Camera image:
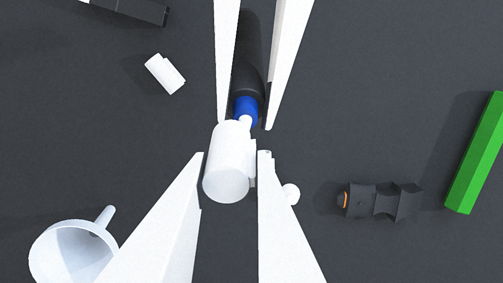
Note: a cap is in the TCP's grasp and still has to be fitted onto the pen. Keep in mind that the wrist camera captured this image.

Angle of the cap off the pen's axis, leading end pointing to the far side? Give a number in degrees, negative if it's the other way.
10
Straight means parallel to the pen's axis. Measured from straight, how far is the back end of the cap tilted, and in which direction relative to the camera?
10°, toward the camera
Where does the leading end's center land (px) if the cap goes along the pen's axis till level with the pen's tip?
(231, 132)
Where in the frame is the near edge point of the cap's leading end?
(231, 119)
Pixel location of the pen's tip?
(245, 130)
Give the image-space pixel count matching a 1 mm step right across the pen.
2.4
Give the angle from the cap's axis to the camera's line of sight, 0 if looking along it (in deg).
30
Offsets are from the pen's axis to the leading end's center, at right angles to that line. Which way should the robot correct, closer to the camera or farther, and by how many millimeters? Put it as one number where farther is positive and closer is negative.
-1.7 mm
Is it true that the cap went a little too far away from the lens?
Yes
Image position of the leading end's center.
(231, 136)
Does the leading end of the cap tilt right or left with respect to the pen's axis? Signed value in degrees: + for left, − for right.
-2
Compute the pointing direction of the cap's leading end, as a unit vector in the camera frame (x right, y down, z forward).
[0.00, -0.51, 0.86]
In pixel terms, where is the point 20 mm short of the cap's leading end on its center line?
(228, 163)
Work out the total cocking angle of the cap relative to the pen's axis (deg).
10
